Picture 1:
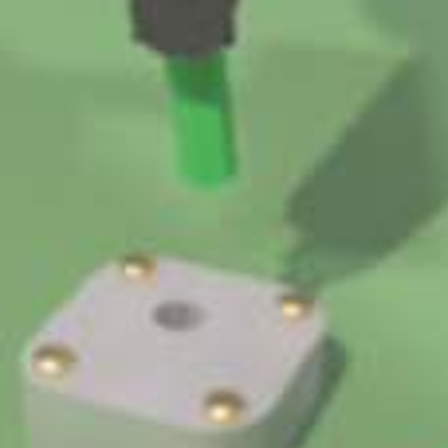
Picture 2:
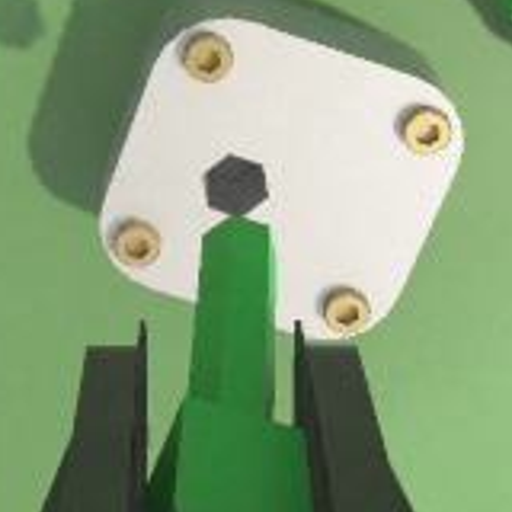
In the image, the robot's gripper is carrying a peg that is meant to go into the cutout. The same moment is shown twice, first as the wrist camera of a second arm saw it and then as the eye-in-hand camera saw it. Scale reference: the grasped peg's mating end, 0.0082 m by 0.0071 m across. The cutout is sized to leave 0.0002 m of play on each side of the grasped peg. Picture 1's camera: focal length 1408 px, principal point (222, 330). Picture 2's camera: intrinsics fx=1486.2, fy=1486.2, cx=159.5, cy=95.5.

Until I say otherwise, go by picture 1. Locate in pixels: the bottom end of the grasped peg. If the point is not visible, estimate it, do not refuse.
(209, 179)
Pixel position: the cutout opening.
(179, 316)
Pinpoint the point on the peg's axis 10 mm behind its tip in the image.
(201, 110)
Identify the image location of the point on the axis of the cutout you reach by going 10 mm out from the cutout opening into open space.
(181, 256)
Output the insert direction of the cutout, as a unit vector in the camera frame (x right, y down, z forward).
[-0.04, 0.83, 0.56]
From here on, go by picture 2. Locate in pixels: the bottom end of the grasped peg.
(239, 243)
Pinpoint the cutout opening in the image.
(235, 186)
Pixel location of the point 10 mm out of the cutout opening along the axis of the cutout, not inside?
(238, 222)
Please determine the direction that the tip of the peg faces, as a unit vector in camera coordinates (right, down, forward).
[0.08, -0.48, 0.87]
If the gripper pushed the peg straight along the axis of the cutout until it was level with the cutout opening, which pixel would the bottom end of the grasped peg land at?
(232, 158)
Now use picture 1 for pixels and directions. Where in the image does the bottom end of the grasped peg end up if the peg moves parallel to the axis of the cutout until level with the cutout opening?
(204, 316)
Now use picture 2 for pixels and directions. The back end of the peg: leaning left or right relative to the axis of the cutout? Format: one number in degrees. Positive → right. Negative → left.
-4
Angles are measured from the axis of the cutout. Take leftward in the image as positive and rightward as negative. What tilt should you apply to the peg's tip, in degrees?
4°
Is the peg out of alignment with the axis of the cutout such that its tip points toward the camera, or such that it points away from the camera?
Toward
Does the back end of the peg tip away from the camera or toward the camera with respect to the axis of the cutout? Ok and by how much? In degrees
8 degrees away
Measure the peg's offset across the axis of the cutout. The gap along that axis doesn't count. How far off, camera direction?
4 mm too close to the camera.
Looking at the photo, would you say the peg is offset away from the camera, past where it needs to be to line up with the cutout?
No
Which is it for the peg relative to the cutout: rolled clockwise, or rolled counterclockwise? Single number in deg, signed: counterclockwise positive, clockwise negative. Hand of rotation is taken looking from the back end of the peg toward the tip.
1
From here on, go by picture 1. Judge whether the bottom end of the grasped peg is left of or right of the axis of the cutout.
Right
